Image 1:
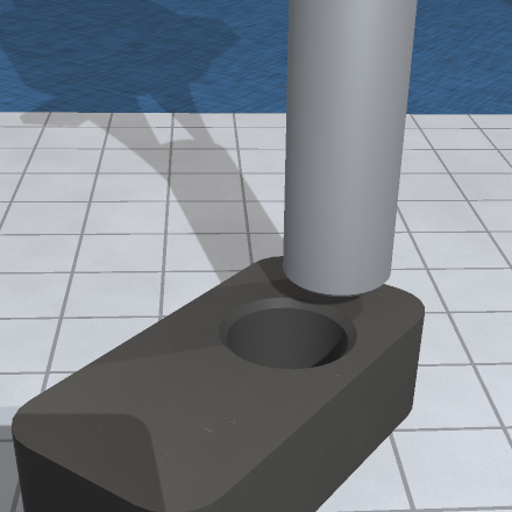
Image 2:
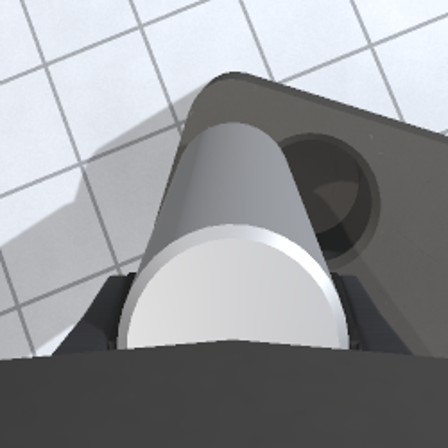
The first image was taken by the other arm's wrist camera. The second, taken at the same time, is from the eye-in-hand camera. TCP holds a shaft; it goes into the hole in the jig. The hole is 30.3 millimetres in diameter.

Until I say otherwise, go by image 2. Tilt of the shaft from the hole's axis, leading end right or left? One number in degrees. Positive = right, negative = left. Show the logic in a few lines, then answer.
Leading end at (232, 180)
50 mm back along its center line: (232, 240)
If it were straight, that would be at (223, 239)
The difference has a component of 9.8 px right
At about 5.62 px/mm, that's 9.8 / 5.62 = 1.7 mm
Its rear end leans asin(1.7 / 50) = 2° that way, so its leading end points left
So: -2

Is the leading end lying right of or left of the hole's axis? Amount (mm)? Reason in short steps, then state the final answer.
Leading end at (232, 180), hole at (312, 202)
Gap along the axis ≈ 8.0 mm
Pushed straight in, it lands at (234, 173)
Its miss has a component of 78.5 px left
Scale that way ≈ 3.93 px/mm
Offset = 78.5 / 3.93 = 20.0 mm
So: 20.0 mm left

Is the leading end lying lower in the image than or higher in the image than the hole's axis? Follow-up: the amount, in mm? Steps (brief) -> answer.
Leading end at (232, 180), hole at (312, 202)
Gap along the axis ≈ 8.0 mm
Pushed straight in, it lands at (234, 173)
Its miss has a component of 28.0 px up in the image
Scale that way ≈ 4.07 px/mm
Offset = 28.0 / 4.07 = 6.9 mm
So: 6.9 mm higher

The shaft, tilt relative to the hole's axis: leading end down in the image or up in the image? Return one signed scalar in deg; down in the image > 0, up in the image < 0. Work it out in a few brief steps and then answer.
Leading end at (232, 180)
50 mm back along its center line: (232, 240)
If it were straight, that would be at (223, 239)
The difference has a component of 0.6 px down in the image
At about 5.87 px/mm, that's 0.6 / 5.87 = 0.1 mm
Its rear end leans asin(0.1 / 50) = 0° that way
So: 0

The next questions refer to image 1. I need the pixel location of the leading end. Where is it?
(336, 272)

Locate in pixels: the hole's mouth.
(287, 331)

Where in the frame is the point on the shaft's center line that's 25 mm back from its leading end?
(341, 182)

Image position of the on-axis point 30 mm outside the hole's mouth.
(292, 219)

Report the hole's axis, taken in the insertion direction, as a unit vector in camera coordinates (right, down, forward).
[-0.03, 0.85, 0.52]

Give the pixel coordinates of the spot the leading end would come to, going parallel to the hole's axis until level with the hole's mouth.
(334, 299)
